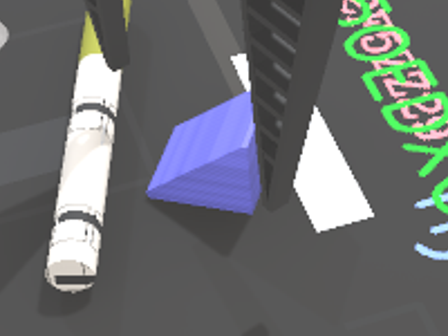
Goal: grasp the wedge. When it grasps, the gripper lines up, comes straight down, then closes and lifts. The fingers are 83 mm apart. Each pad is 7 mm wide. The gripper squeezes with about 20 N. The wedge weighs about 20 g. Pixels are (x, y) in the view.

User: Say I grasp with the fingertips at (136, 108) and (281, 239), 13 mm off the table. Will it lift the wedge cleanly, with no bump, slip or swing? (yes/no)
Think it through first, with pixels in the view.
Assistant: Way in: clear.
The fingers overlap it by 16 mm from their tips.
They meet a corner or a slope.
That's too steep for friction to hold.
Answer: no
